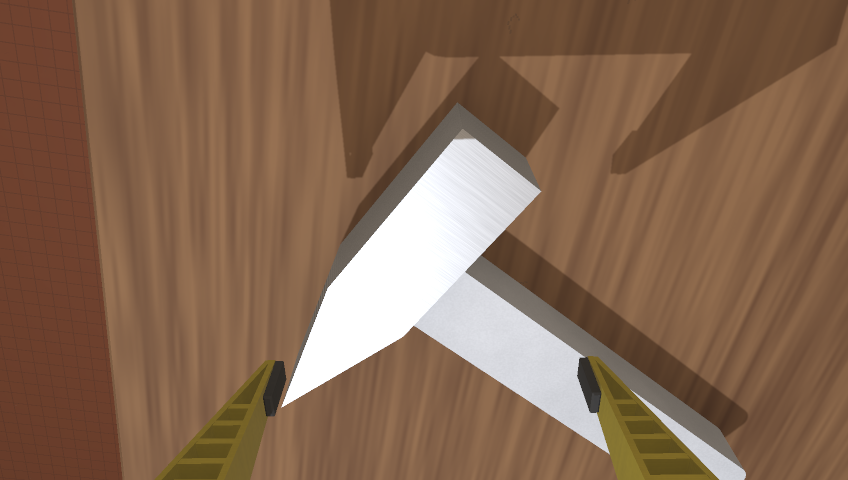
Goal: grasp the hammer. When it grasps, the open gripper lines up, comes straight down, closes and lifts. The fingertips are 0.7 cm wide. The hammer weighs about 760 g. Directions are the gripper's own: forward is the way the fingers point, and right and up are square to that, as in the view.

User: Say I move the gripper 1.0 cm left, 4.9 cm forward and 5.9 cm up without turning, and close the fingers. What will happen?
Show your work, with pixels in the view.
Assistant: Open fingertips: (263, 114) and (528, 110)
Their height above the table: 1.7 cm
Way in: clear.
The fingers overlap it by 1.4 cm from their tips.
They only catch its edge, so the first finger pushes it aside.
Answer: A finger catches its edge, and pushes it aside.
